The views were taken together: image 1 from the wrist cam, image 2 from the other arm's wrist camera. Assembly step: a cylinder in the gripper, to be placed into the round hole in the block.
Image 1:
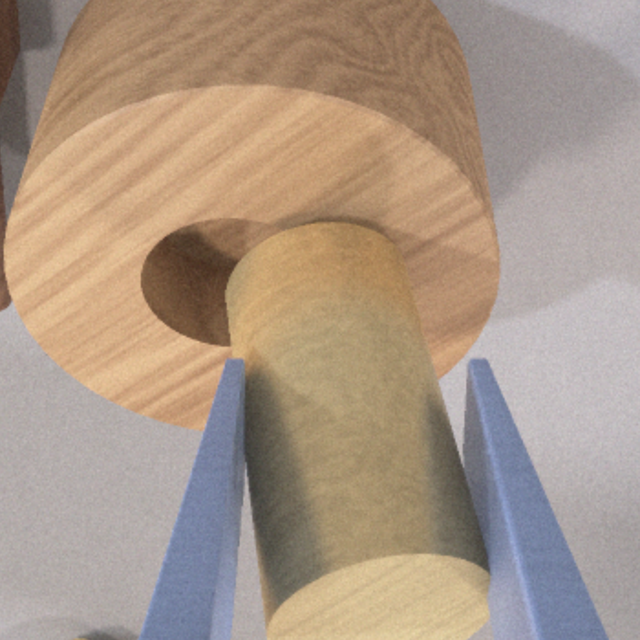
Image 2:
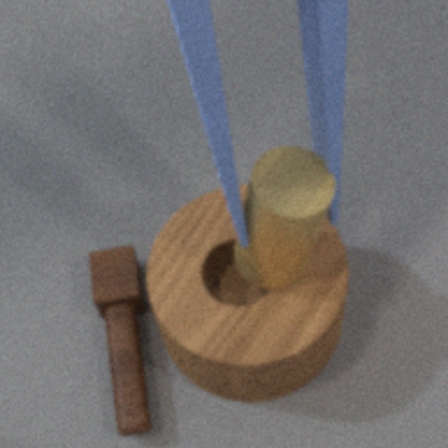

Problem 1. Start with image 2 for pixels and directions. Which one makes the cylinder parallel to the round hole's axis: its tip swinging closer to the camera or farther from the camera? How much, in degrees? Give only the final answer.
0 degrees
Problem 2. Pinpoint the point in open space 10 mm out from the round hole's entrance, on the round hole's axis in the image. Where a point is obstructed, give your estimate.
(237,259)
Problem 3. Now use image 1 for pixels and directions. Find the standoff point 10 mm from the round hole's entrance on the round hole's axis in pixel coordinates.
(228,336)
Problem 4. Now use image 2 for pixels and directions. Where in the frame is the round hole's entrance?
(239,272)
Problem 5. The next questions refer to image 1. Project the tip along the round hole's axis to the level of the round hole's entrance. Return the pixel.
(317,276)
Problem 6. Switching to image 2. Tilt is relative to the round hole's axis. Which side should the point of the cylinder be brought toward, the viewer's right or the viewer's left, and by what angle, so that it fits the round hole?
The viewer's right, 9°
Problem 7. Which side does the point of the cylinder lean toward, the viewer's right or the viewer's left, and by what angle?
The viewer's left, 9°
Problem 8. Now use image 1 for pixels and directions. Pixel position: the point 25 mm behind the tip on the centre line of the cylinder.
(345,429)
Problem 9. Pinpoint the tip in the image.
(317,287)
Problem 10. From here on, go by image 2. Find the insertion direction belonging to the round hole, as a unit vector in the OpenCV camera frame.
[0.04, 0.54, 0.84]
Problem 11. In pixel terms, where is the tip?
(270,256)
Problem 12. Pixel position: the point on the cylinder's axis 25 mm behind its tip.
(281,221)
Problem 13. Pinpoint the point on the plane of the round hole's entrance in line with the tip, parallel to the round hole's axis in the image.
(270,258)
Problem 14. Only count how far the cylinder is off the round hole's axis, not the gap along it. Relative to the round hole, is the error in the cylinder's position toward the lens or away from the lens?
Away from the lens
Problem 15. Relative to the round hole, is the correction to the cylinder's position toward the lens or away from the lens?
Toward the lens
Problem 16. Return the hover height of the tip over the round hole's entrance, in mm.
2.3
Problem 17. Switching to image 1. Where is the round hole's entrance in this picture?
(233,285)
